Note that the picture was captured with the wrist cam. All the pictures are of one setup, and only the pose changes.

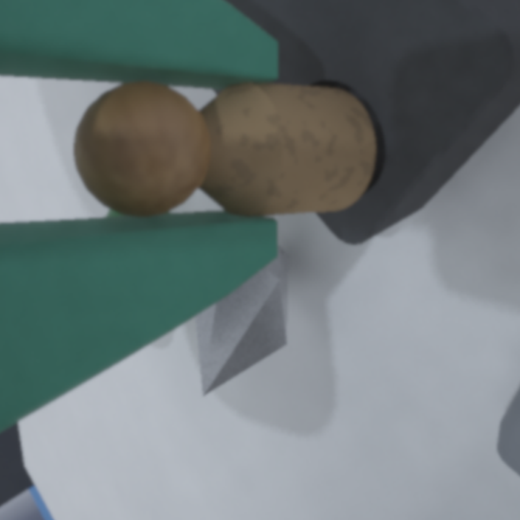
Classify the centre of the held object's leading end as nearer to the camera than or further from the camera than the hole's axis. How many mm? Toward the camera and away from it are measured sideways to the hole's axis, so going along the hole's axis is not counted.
nearer, 1.1 mm
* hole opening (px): (334, 139)
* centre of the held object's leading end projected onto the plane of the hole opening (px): (341, 145)
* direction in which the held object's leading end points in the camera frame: [0.84, 0.00, 0.55]

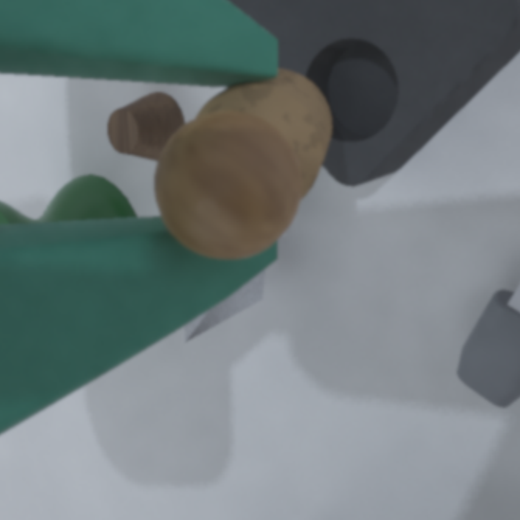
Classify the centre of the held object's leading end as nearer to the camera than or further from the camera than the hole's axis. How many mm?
further, 4.7 mm
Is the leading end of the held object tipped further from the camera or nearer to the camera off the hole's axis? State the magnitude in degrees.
further, 23°
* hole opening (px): (348, 90)
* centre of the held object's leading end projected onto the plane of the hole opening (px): (331, 116)
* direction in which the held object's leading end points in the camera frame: [0.26, -0.26, 0.93]

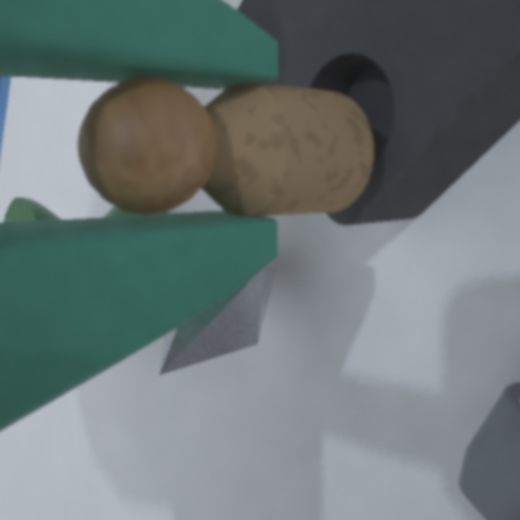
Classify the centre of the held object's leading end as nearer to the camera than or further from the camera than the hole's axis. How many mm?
nearer, 0.5 mm
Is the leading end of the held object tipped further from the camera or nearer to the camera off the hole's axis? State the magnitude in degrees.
further, 2°
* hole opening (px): (345, 113)
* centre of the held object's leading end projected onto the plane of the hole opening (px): (346, 152)
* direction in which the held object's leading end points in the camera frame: [0.80, 0.02, 0.60]

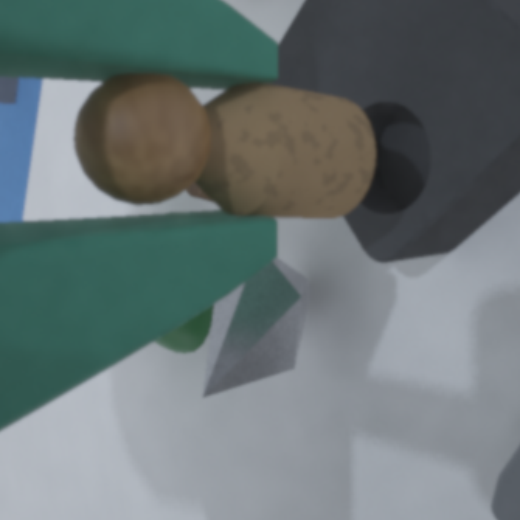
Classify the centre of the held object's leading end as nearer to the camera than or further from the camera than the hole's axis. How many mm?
nearer, 2.4 mm
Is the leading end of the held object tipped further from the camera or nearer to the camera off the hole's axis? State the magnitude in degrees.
0°
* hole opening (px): (382, 157)
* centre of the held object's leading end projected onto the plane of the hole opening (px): (392, 157)
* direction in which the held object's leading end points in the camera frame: [0.84, 0.08, 0.54]

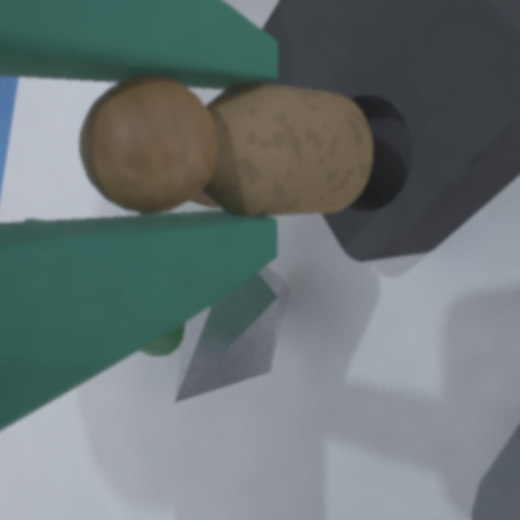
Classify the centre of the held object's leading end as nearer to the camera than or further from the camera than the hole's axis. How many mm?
0.0 mm
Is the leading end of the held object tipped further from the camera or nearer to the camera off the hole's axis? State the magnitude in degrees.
further, 3°
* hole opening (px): (362, 153)
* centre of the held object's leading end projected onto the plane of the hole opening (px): (362, 153)
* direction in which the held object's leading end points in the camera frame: [0.79, 0.03, 0.62]
